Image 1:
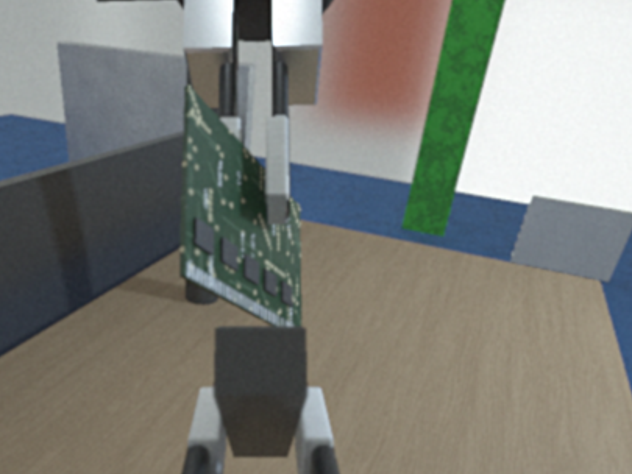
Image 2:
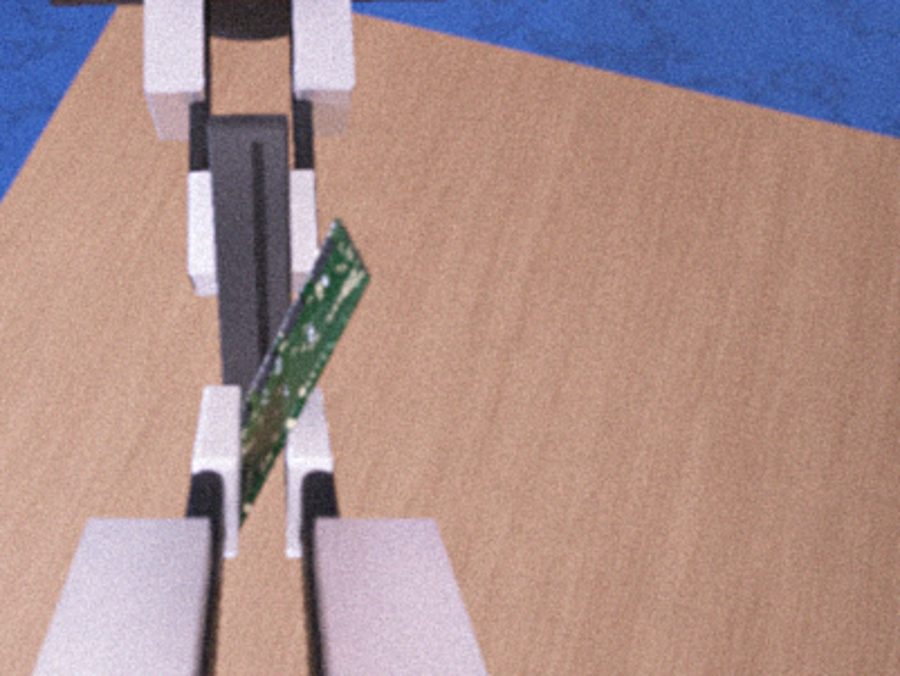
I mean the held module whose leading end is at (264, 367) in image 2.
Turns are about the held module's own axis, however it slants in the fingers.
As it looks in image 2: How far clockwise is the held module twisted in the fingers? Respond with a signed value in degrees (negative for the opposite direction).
25
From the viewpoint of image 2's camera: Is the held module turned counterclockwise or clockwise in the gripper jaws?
Clockwise
